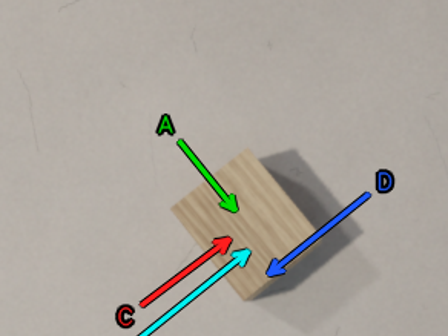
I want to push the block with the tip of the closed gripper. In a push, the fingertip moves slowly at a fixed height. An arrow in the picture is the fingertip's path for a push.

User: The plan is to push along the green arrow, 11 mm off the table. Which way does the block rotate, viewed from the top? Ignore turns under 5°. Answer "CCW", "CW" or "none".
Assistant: none
